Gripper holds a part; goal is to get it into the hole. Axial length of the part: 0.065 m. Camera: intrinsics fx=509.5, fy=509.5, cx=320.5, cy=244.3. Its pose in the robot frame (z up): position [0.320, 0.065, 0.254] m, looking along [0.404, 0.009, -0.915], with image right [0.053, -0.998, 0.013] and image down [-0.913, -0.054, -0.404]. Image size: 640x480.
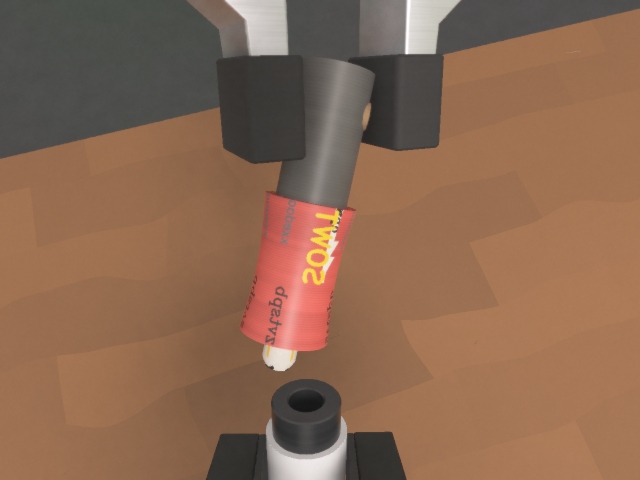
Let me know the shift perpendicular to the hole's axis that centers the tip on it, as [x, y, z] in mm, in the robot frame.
[2.0, -6.3, -1.5]
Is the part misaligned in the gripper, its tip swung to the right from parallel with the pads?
no
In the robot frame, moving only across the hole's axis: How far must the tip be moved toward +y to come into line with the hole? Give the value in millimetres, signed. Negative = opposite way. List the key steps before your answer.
Move to the right ≈ 6.5 mm, along [0.10, -0.99, -0.04]
Move further from the camera ≈ 1.9 mm, along [0.71, 0.09, -0.70]
y: 6.5 × -0.99 + 1.9 × 0.09 = -6.3 mm
=> -6.3
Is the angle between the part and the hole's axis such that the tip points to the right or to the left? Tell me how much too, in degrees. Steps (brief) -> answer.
Tip at (277,365)
50 mm back along its center line: (323,141)
If it were straight, that would be at (269,140)
The difference has a component of 55.1 px to the right
At about 5.07 px/mm, that's 55.1 / 5.07 = 10.9 mm
Its rear end leans asin(10.9 / 50) = 13° that way, so its tip points to the left
=> left, 13 degrees
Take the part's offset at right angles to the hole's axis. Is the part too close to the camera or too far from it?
Too close
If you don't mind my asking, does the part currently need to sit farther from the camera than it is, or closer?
farther
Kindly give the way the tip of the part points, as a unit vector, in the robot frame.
[-0.84, 0.15, -0.53]
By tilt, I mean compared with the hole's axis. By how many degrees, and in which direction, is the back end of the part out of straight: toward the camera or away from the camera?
12°, away from the camera
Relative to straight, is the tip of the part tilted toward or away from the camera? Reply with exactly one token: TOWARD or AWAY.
TOWARD
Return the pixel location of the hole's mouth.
(306,399)
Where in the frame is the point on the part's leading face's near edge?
(277,370)
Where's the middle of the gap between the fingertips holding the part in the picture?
(329,148)
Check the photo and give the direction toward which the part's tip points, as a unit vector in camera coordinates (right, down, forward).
[-0.21, 0.97, 0.15]
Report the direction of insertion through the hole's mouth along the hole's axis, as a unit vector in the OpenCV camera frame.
[0.00, 0.93, 0.37]
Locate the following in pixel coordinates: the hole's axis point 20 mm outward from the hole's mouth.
(305,325)
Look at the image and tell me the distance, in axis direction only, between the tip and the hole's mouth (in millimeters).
11.1 mm
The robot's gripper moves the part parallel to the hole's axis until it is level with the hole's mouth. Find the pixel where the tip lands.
(278,405)
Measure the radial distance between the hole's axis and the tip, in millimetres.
6.7 mm
